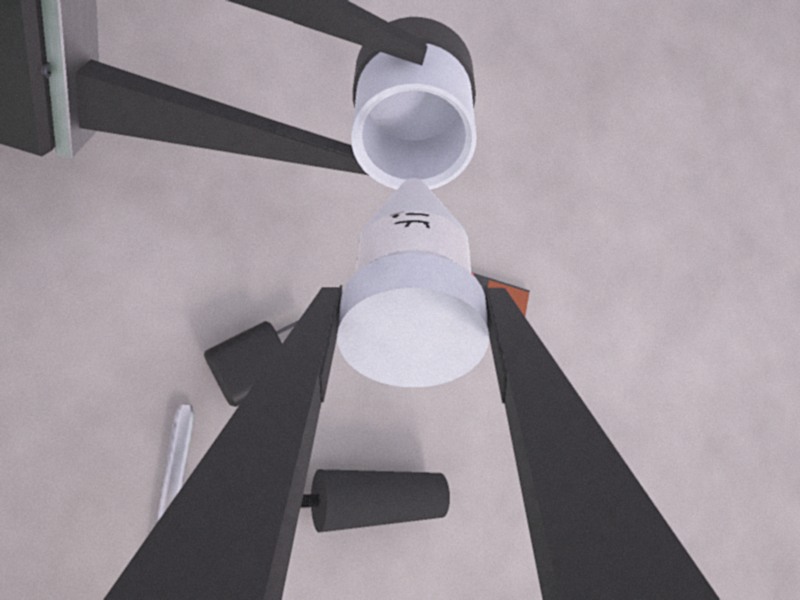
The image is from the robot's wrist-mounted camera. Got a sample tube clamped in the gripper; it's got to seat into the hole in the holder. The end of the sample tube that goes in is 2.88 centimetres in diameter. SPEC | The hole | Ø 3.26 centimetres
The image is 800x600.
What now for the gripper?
It's lined up and straight, so slide it straight in.

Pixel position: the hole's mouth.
[413, 141]

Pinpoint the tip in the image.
[413, 188]

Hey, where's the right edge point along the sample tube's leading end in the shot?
[426, 188]

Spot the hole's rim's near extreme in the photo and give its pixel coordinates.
[414, 93]

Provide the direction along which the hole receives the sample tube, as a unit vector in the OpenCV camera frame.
[0.01, -0.71, 0.70]

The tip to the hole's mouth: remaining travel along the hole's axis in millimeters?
24 mm

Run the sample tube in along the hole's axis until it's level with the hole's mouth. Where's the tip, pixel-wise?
[413, 141]

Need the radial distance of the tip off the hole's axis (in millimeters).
0 mm
